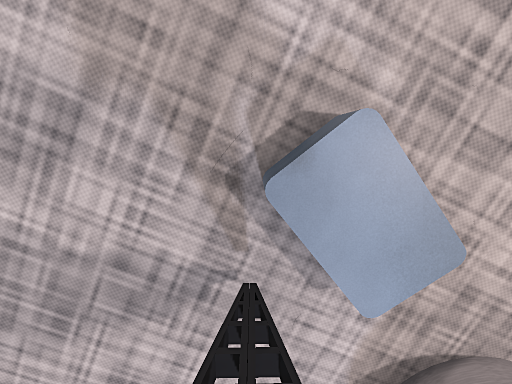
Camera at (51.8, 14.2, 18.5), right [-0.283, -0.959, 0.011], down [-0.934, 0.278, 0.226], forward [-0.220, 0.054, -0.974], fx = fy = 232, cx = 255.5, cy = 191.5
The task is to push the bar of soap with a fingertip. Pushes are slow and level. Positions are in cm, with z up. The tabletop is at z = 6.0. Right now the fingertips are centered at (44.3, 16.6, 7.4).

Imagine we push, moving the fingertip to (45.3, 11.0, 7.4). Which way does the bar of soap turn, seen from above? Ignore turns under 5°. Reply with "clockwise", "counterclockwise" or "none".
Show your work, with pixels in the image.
The push goes from (249, 287) to (347, 243).
In the image, it goes mostly right.
The center of mass is at (356, 215).
The push's line passes below the center of mass.
Pushing right, below the center of mass, turns it counterclockwise.
Answer: counterclockwise
